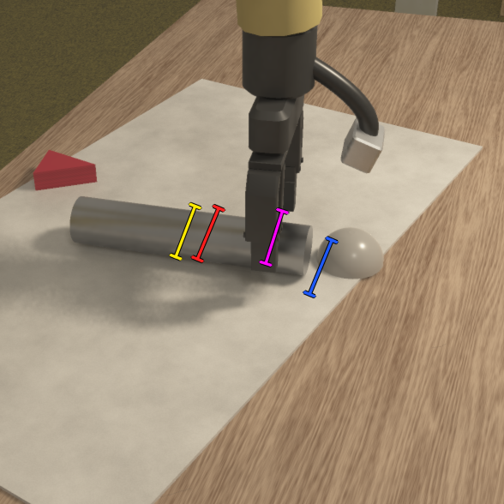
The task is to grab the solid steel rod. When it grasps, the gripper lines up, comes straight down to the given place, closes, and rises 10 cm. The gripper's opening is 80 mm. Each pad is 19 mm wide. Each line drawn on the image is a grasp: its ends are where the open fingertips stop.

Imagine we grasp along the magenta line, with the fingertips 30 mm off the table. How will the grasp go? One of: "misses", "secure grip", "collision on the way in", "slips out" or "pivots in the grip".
slips out
